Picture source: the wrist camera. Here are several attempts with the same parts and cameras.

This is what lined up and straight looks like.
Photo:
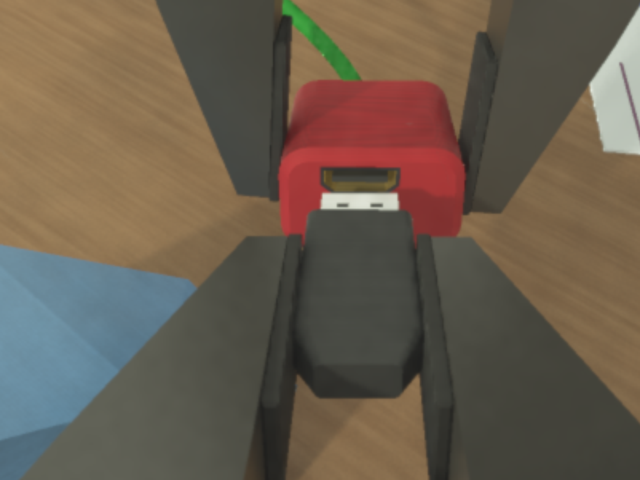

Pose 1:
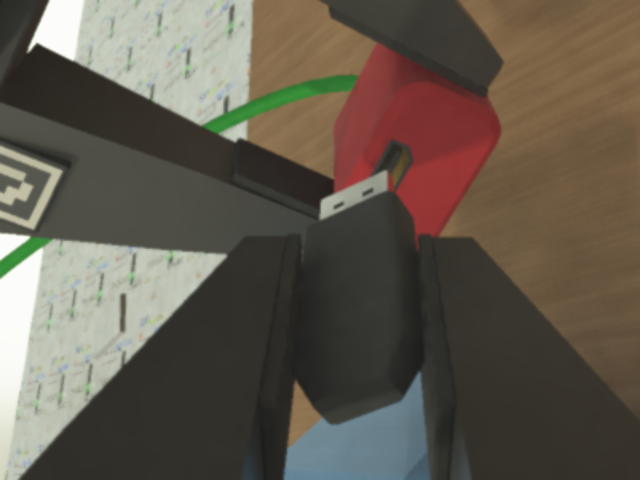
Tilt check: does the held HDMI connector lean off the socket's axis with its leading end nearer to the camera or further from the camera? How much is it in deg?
nearer, 6 deg
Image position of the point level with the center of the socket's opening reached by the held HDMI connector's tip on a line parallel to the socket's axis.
(357, 164)
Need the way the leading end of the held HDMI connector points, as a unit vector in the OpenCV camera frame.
[-0.02, -0.53, 0.85]
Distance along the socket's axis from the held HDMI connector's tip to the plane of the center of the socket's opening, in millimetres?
10.5 mm

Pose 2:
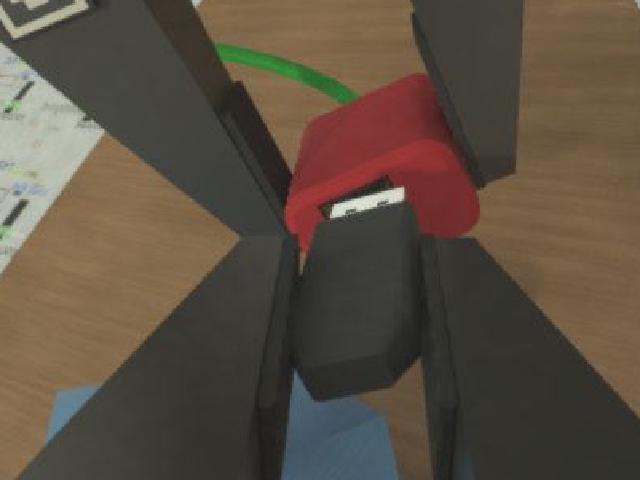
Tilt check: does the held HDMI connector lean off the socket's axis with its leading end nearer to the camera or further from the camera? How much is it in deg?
further, 1 deg
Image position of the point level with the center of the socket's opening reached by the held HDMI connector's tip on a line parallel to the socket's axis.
(372, 187)
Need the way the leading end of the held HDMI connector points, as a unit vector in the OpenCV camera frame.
[0.07, -0.40, 0.92]
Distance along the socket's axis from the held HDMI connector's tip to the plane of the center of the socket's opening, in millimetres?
7.0 mm

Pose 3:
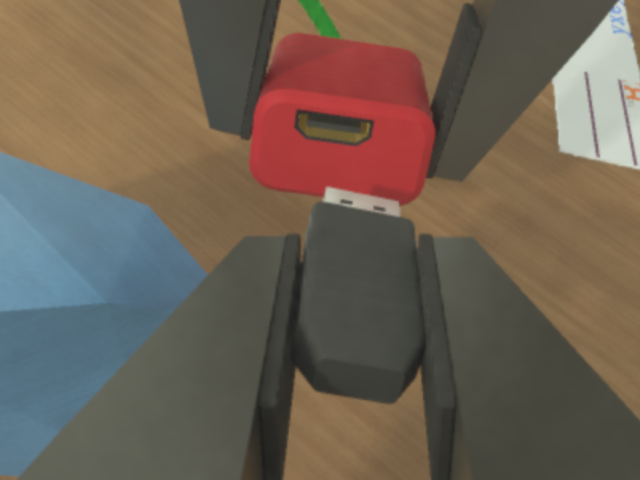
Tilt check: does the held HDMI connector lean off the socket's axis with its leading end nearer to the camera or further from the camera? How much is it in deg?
0 deg
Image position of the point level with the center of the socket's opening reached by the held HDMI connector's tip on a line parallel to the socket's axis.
(360, 163)
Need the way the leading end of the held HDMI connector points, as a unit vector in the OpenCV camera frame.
[-0.02, -0.41, 0.91]
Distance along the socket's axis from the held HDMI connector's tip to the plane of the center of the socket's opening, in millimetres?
16.2 mm

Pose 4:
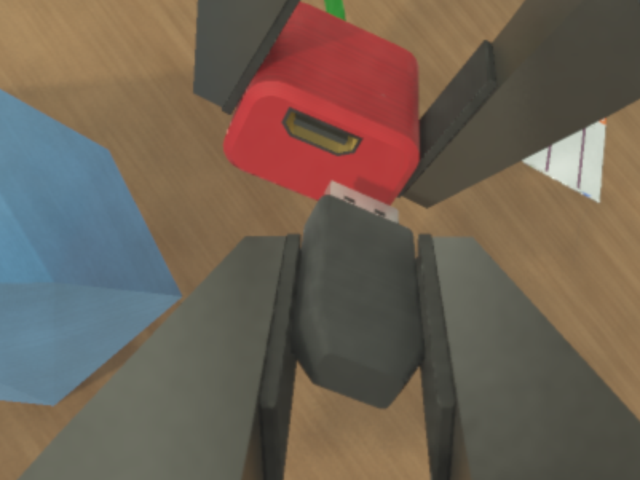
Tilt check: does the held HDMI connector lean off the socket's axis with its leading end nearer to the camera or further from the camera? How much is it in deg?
further, 9 deg
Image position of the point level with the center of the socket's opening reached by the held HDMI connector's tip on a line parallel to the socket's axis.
(363, 165)
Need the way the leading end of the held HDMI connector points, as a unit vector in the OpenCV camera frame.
[-0.02, -0.41, 0.91]
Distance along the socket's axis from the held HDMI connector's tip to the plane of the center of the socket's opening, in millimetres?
11.8 mm

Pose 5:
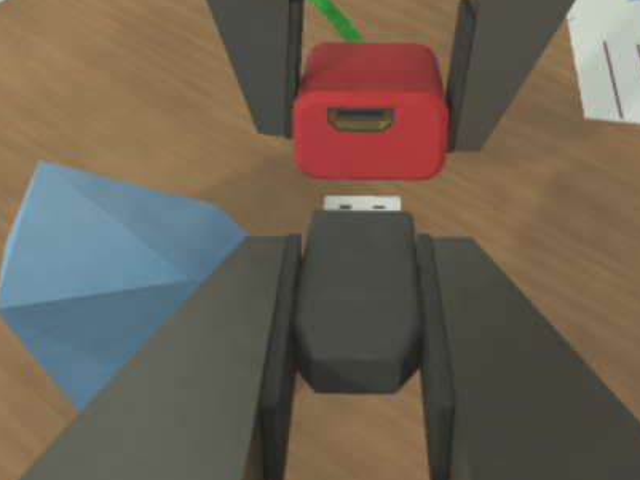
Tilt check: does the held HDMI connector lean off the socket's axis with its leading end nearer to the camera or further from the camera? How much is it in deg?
further, 2 deg
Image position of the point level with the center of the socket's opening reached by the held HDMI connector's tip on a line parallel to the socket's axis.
(366, 117)
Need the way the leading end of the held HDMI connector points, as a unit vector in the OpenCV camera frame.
[0.00, -0.39, 0.92]
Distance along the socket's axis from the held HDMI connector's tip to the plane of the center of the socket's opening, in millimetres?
40.3 mm

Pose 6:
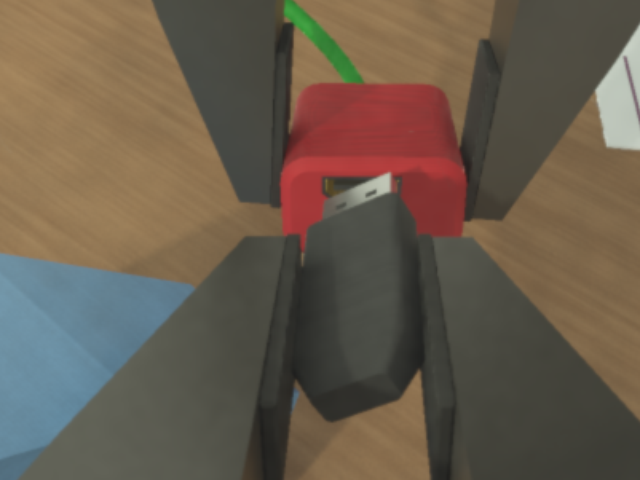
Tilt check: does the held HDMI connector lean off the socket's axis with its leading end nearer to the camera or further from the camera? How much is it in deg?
nearer, 5 deg
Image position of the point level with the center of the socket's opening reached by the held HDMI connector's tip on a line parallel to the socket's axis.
(362, 172)
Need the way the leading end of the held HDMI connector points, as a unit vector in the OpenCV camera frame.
[0.00, -0.51, 0.86]
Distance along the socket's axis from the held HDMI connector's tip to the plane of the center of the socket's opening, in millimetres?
8.1 mm

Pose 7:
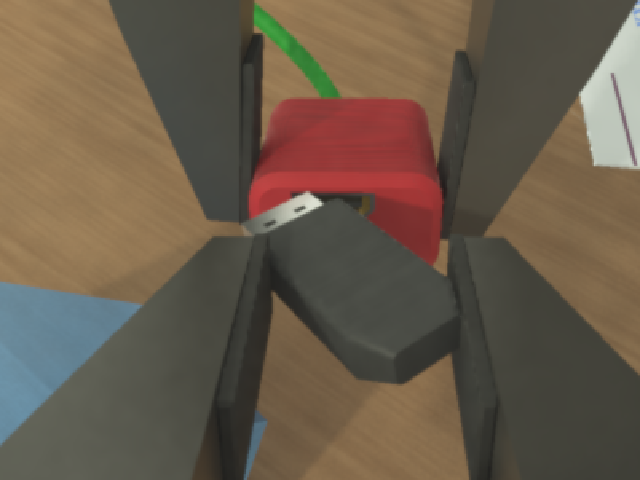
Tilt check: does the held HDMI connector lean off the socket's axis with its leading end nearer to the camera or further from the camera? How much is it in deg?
further, 9 deg
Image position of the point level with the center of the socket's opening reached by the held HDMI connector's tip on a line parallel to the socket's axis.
(279, 203)
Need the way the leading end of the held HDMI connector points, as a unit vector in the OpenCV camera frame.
[-0.57, -0.30, 0.77]
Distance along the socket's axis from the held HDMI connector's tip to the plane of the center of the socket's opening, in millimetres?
4.8 mm
